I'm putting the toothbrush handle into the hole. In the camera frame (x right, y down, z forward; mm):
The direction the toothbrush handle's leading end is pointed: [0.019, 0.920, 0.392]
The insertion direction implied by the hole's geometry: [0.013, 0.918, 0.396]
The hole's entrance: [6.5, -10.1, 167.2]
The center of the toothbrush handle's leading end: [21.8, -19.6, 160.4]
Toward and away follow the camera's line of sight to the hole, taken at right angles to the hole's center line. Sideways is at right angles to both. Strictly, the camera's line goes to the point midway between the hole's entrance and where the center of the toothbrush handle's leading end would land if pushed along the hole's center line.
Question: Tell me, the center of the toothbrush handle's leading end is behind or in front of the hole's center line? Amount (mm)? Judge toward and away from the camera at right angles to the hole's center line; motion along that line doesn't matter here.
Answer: 1 mm in front
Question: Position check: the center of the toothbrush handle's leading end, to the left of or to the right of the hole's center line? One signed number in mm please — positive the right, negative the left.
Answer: 16
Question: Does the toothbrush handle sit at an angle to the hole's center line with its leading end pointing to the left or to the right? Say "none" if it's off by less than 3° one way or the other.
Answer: none
